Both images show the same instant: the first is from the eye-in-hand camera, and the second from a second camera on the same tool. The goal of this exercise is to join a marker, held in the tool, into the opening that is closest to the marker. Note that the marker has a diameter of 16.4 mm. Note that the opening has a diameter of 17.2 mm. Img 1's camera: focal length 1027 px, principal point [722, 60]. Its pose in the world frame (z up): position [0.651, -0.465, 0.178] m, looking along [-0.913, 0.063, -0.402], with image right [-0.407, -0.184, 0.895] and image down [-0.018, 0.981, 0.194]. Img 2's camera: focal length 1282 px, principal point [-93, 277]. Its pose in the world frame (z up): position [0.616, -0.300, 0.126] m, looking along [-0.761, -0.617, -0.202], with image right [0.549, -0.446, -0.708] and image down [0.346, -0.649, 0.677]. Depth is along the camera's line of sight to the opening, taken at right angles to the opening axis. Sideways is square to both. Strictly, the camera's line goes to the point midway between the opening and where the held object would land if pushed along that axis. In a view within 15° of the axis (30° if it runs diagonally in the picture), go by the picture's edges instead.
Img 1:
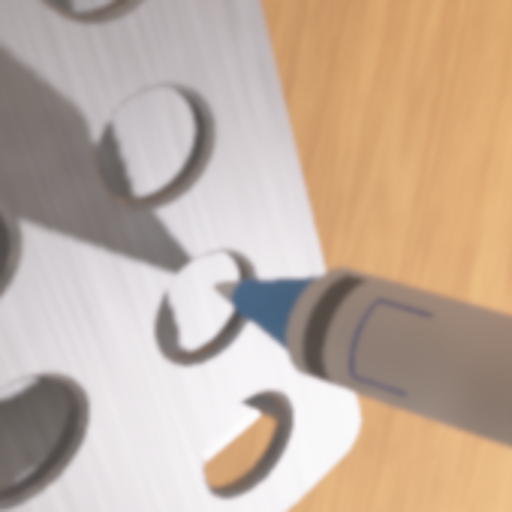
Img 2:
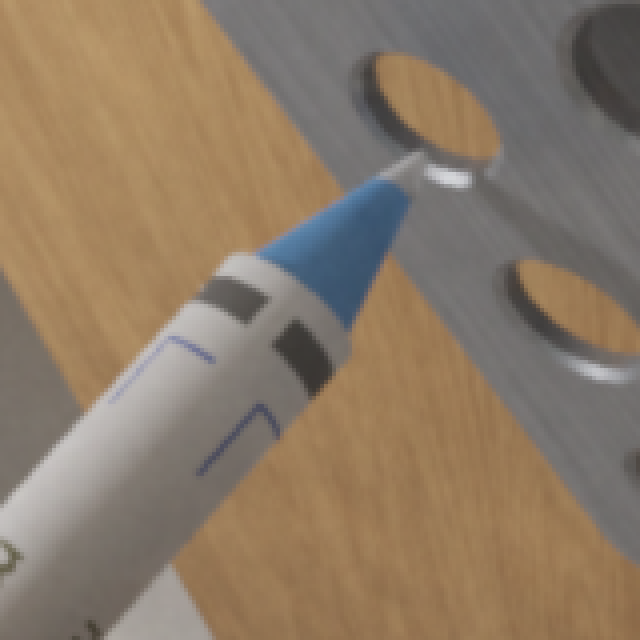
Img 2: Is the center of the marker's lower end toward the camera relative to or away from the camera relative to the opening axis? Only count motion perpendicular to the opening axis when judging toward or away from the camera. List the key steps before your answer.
Img 2: leading end at [424, 156], opening at [422, 120]
Img 1: leading end at [217, 286], opening at [209, 307]
Let g be the gap along the axis, d the offset away from img 2's camera, and s the offset to the right in img 2
s ≈ 2.8 mm
In img 2 it looks 2.7 mm out along the axis: 0.85 g + 0.52 d - 0.01 s = 2.7
In img 1 it looks -3.3 mm across the axis (down is positive): -0.99 d - 0.17 s = -3.3
Solving: g = 1.5 mm, d = 2.9 mm
Answer: away
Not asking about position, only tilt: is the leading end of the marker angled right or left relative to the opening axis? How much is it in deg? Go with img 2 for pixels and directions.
left, 2°
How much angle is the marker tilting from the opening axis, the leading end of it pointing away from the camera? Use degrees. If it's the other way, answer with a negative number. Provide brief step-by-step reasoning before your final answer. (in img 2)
Leading end at [424, 156]
50 mm back along its center line: [126, 488]
If it were straight, that would be at [119, 476]
The difference has a component of 5.0 px away from the camera
At about 2.0 px/mm, that's 5.0 / 2.0 = 2.5 mm
Its tail end leans asin(2.5 / 50) = 3° that way, so its leading end points toward the camera
Answer: -3
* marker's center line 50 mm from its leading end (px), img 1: [473, 367]
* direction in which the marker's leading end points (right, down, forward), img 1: [-0.91, -0.14, 0.40]
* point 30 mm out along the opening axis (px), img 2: [242, 307]
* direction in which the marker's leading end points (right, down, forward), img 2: [0.69, -0.71, 0.16]
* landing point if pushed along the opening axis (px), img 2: [432, 147]
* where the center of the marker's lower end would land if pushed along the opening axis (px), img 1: [210, 283]
